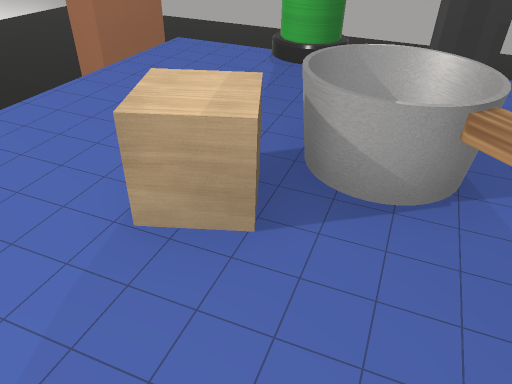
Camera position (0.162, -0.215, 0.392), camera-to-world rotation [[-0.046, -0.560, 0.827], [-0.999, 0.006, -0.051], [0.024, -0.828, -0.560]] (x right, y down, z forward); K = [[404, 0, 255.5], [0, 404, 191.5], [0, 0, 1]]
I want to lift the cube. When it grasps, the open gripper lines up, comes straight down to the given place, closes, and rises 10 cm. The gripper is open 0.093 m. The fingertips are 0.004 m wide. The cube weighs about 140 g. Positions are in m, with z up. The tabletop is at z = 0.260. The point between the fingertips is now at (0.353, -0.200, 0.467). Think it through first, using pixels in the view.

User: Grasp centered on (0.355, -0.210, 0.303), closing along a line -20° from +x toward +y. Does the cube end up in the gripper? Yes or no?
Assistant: Open fingertips: (186, 170) and (253, 96)
Their height above the table: 0.043 m
Way in: clear.
The fingers overlap it by 0.020 m from their tips.
Width at the pads: 0.065 m
Once gripped, the pads press on it about 15° from head-on.
Weight: about 140 g
Center of mass: (200, 146), 0.013 m horizontally from the middle of where it's gripped
The pads can hold that.
Answer: Yes
